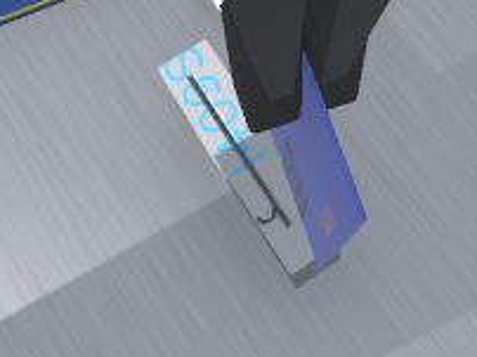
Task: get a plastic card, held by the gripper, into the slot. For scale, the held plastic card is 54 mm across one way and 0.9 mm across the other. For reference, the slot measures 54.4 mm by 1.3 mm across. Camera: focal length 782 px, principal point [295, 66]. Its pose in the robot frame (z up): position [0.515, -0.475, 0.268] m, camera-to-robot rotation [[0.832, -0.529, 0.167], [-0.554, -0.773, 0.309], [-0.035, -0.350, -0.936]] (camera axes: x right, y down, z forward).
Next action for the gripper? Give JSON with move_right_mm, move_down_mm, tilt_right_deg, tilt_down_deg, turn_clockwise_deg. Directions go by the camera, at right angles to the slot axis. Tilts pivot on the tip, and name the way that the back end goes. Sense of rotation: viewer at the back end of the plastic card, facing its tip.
{"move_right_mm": -15.1, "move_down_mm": -11.7, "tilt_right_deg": -5, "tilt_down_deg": -1, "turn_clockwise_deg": -14}
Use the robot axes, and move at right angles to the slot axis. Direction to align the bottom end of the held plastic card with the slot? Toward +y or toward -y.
+y
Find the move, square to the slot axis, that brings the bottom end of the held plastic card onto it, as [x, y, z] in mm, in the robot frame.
[-6.0, 18.1, 0.0]
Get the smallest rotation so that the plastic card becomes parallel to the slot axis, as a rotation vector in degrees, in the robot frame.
[-4, -3, 0]
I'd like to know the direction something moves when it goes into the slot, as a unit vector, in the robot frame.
[0.00, 0.00, -1.00]
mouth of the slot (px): [237, 147]
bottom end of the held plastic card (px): [284, 167]
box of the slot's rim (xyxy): [189, 76, 288, 223]
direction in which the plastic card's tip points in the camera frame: [-0.04, 0.33, 0.94]
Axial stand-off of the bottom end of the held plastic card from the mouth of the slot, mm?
Hard to tell from this far: probably 17 to 41 mm. A closer look would help.
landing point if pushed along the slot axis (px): [288, 186]
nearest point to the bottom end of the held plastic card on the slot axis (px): [228, 124]
